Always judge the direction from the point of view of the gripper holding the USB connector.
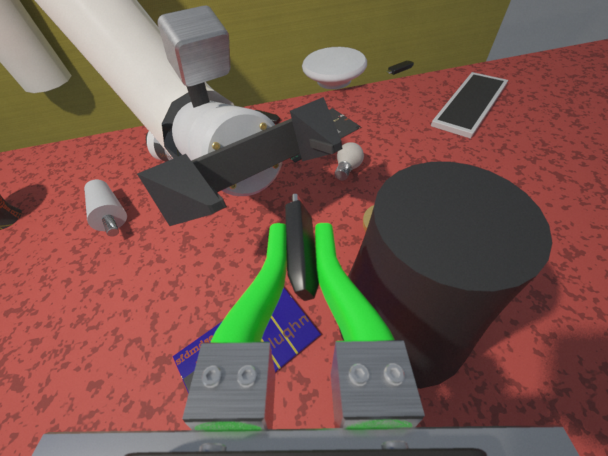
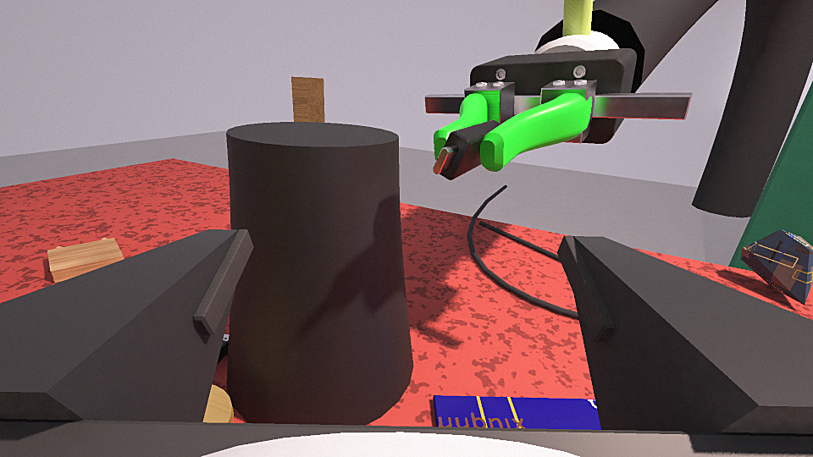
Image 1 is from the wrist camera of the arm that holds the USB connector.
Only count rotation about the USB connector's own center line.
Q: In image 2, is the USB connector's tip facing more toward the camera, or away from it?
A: Toward

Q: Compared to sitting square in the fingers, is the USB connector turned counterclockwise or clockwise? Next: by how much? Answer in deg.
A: Counterclockwise, 25°
